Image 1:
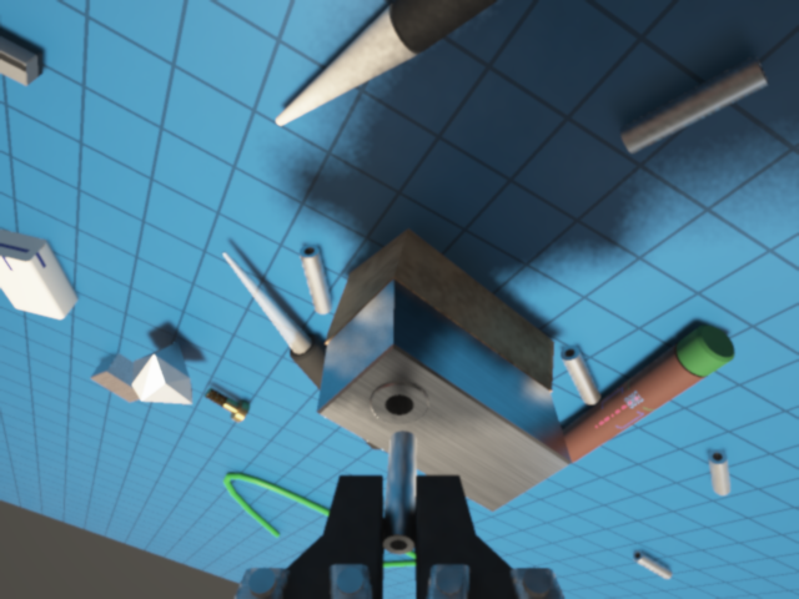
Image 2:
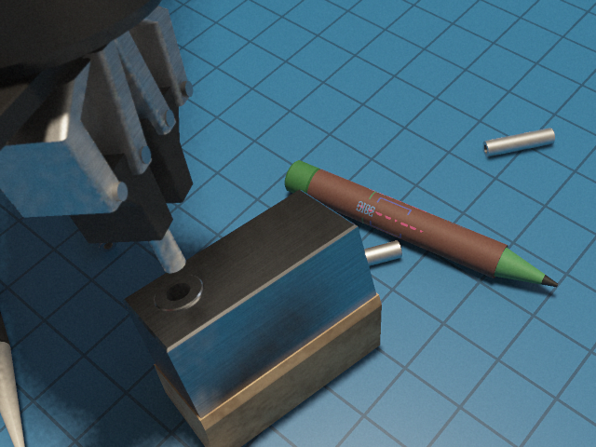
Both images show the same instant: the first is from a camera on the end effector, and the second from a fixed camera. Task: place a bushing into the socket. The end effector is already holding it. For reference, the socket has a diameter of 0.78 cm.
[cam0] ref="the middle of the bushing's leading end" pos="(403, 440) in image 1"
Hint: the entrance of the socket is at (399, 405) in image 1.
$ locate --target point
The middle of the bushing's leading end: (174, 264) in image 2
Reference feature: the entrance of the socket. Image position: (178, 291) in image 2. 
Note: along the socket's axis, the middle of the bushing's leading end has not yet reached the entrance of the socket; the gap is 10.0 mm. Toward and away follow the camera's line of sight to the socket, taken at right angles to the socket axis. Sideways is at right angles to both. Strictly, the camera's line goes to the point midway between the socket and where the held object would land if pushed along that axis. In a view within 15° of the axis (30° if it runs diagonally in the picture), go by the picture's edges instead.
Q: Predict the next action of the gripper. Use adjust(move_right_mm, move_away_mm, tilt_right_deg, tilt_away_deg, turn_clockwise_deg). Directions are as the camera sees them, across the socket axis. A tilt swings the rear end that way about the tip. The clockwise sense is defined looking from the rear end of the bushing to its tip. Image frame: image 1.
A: adjust(-1.0, -2.4, 2, 2, 0)
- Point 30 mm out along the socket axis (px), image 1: (399, 503)
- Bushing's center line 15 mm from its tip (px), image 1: (401, 489)
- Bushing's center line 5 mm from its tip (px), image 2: (168, 252)
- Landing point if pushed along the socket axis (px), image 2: (186, 289)
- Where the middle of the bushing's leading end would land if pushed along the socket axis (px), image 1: (403, 411)
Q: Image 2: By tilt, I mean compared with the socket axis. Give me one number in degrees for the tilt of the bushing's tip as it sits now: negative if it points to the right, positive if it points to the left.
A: -3°
